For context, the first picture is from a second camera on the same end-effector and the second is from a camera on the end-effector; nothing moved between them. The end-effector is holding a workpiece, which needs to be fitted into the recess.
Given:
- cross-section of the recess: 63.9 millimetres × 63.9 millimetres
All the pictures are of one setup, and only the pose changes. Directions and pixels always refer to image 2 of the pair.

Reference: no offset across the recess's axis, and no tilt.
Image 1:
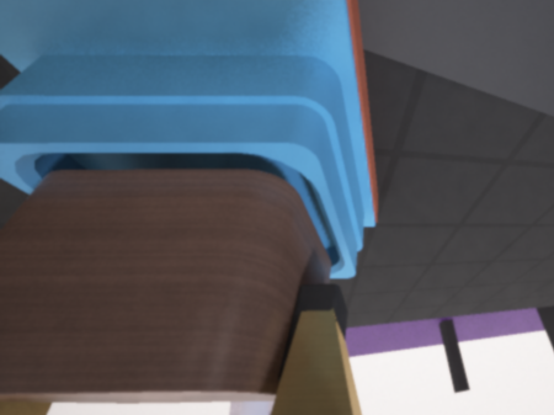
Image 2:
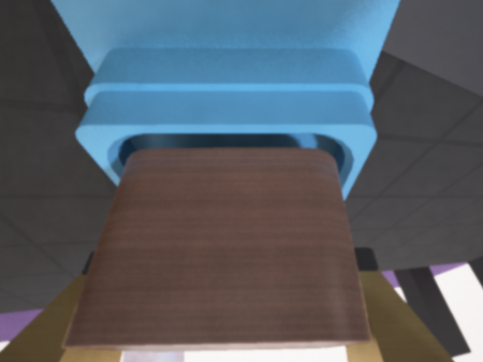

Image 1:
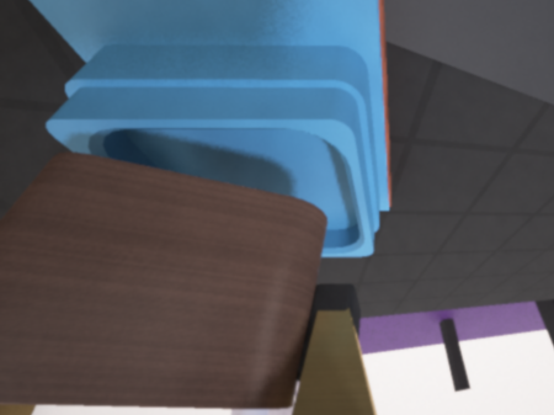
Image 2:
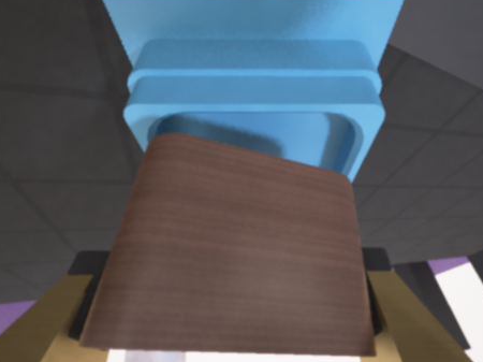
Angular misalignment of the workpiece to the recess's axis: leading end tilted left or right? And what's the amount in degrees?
right, 2.9°
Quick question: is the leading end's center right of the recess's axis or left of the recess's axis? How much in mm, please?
left, 6.1 mm
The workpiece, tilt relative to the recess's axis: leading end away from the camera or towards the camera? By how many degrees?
towards, 2.6°
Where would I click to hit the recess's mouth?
(257, 182)

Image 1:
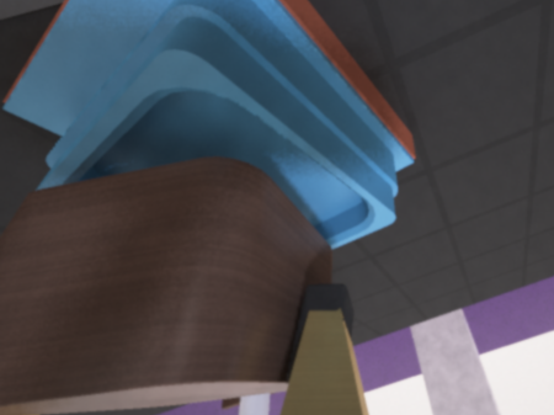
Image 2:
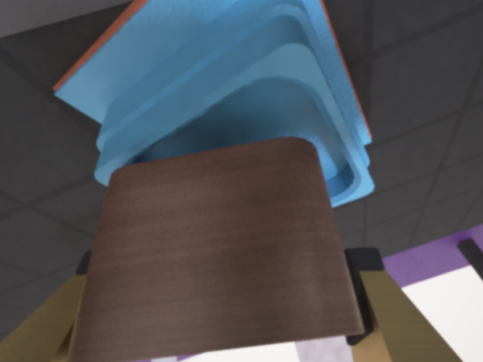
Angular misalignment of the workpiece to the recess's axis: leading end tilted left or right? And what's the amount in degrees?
0.0°
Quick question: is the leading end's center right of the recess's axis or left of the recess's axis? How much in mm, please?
left, 7.4 mm
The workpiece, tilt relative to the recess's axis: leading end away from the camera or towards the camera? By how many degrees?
towards, 2.6°
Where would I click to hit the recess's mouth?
(252, 185)

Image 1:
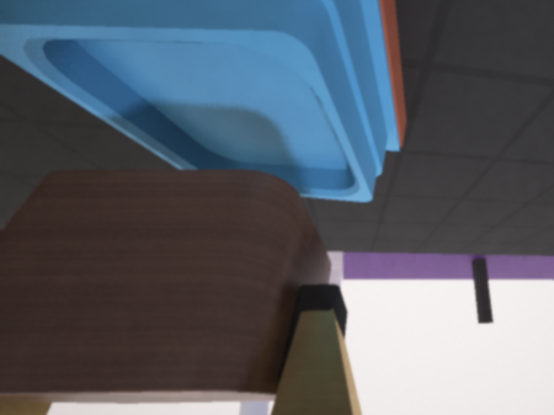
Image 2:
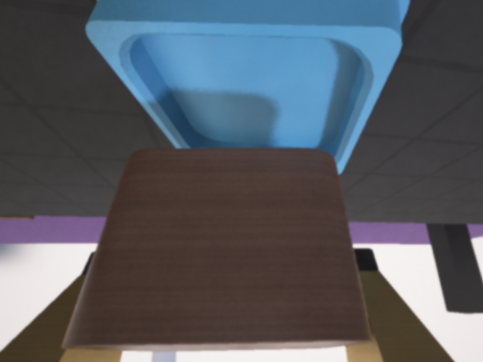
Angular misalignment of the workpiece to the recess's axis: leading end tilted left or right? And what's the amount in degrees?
left, 5.9°
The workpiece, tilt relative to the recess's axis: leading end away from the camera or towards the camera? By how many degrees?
away, 14.2°
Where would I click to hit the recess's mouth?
(252, 125)
